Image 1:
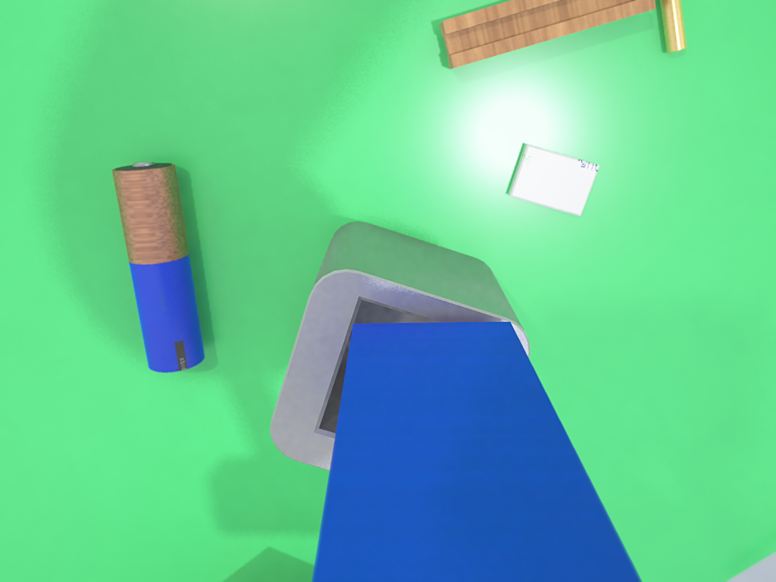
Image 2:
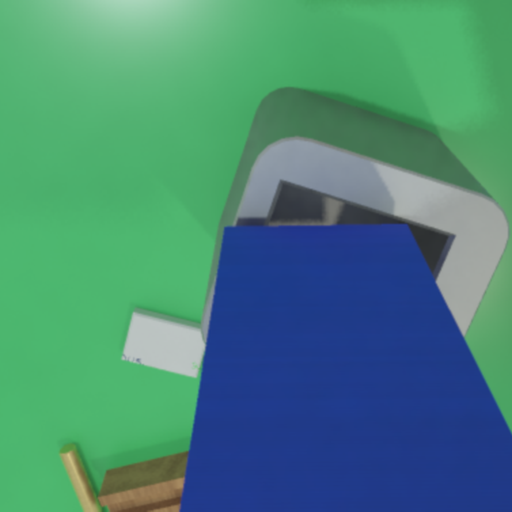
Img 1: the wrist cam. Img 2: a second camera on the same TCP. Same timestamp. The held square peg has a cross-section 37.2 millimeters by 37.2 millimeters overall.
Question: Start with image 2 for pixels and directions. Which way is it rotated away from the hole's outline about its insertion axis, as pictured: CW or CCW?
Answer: CCW
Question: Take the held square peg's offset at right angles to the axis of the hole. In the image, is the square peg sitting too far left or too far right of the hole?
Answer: Left
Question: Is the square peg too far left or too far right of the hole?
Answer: left
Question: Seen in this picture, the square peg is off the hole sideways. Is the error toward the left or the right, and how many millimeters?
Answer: Toward the left, 5.3 mm
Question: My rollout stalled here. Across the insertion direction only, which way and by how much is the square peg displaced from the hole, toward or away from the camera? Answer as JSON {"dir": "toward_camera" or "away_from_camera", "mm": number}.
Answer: {"dir": "away_from_camera", "mm": 0.8}
